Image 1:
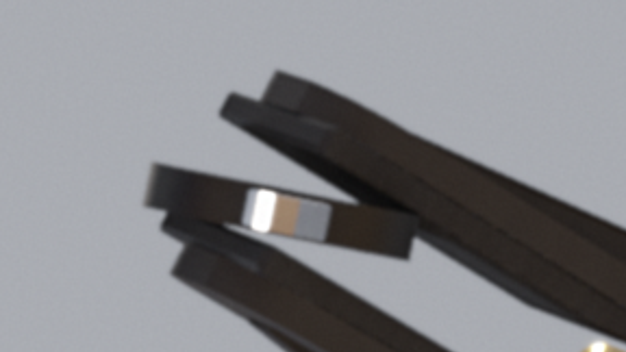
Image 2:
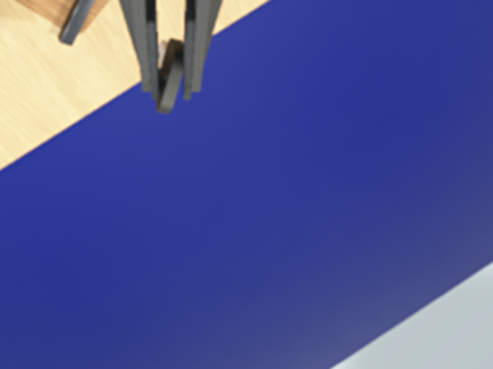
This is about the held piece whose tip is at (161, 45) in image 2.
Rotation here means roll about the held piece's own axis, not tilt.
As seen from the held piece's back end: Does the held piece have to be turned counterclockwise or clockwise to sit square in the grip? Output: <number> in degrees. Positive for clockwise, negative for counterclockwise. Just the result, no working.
-16
